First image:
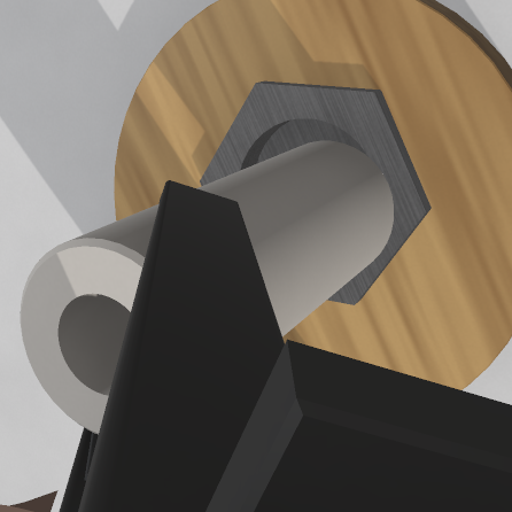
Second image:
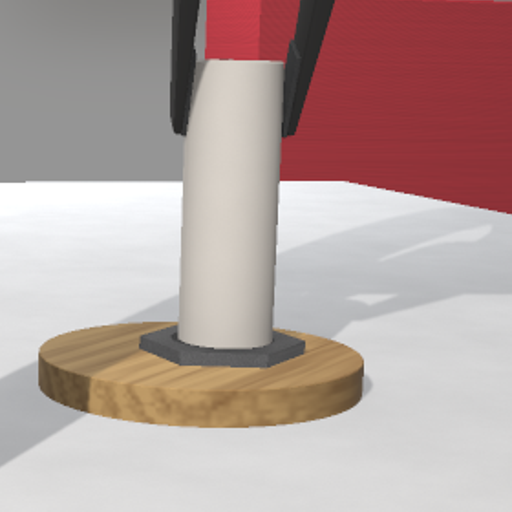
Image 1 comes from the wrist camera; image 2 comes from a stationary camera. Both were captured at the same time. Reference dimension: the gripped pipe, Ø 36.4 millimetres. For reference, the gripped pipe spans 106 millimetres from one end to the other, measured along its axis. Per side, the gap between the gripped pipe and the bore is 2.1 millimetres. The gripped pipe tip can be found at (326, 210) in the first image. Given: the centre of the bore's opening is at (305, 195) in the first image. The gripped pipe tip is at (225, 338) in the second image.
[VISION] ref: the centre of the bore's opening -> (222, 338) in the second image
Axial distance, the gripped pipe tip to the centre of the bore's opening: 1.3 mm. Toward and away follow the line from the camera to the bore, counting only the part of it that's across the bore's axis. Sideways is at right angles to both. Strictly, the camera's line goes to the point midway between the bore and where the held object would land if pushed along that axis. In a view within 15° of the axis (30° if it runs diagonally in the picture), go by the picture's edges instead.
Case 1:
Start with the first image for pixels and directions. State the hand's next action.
Move the gripped pipe 6 mm toward the top of the picture and 4 mm to the far side. Then guide it straight in.
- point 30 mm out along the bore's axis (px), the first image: (258, 220)
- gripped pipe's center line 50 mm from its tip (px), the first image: (245, 259)
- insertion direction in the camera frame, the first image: [0.49, -0.33, 0.81]
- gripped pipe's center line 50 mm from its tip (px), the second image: (229, 209)
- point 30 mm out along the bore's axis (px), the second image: (225, 262)
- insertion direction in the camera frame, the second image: [-0.02, 0.98, 0.19]
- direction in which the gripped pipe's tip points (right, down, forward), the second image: [-0.02, 0.98, 0.20]
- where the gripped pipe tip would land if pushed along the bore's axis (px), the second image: (225, 341)
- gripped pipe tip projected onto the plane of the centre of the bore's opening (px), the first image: (328, 209)
